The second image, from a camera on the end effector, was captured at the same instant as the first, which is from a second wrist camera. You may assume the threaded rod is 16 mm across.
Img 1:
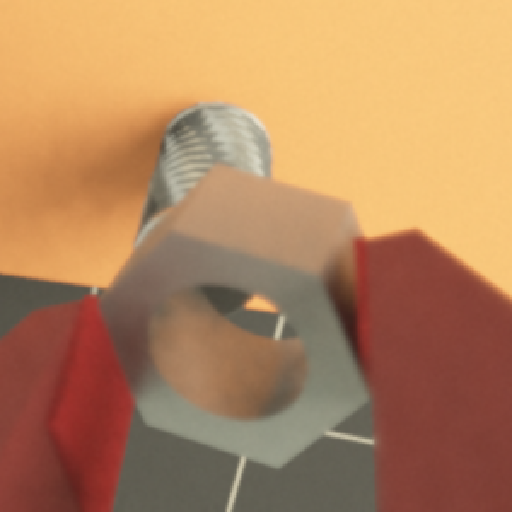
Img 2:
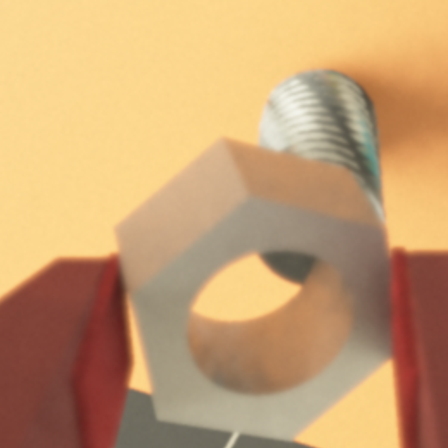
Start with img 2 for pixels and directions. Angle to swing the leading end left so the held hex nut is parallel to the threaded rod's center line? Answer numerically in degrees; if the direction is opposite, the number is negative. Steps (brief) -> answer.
Leading end at [242, 254]
10 mm back along its center line: [263, 304]
If it were straight, that would be at [236, 307]
The difference has a component of 26.8 px right
At about 9.92 px/mm, that's 26.8 / 9.92 = 2.7 mm
Its rear end leans asin(2.7 / 10) = 16° that way, so its leading end points left
=> -16
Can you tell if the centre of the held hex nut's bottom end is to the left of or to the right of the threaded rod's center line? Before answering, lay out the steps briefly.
Leading end at [242, 254], threaded rod at [317, 232]
Gap along the axis ≈ 5.0 mm
Pushed straight on, it lands at [245, 231]
Its miss has a component of 71.9 px left
Scale that way ≈ 8.89 px/mm
Offset = 71.9 / 8.89 = 8.1 mm
=> Left
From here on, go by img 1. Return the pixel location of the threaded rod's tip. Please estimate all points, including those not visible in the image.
[198, 266]
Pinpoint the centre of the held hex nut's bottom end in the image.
[266, 277]
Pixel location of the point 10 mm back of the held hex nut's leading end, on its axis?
[238, 332]
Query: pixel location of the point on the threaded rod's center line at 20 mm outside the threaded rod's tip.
[181, 372]
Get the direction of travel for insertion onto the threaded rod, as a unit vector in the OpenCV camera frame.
[0.01, -0.39, 0.92]
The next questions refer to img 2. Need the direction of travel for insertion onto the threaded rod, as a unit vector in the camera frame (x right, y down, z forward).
[0.01, -0.39, 0.92]
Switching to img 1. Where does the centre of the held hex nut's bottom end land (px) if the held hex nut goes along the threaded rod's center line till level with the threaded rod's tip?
[268, 253]
